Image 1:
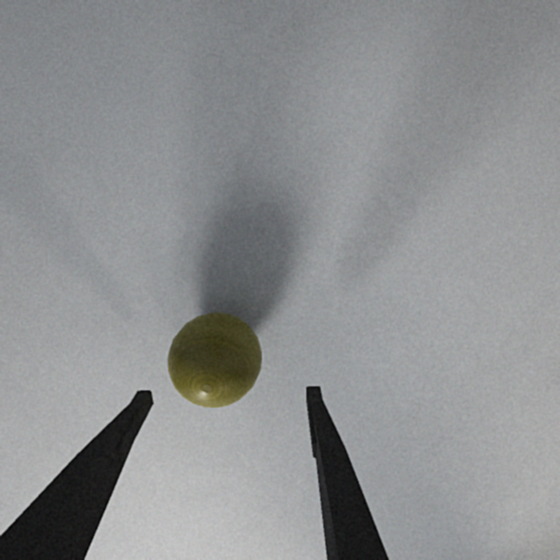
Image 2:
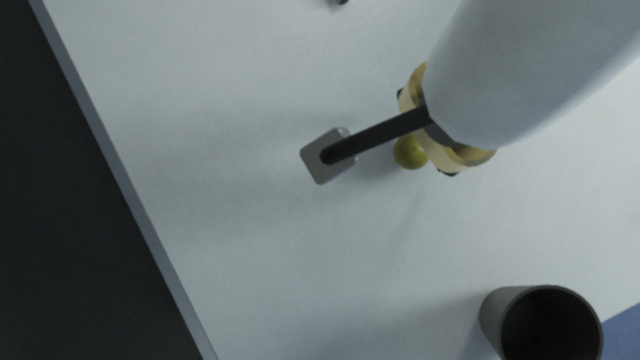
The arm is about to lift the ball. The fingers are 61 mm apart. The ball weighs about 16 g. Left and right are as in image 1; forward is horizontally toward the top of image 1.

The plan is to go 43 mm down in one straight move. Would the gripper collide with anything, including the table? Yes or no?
Yes
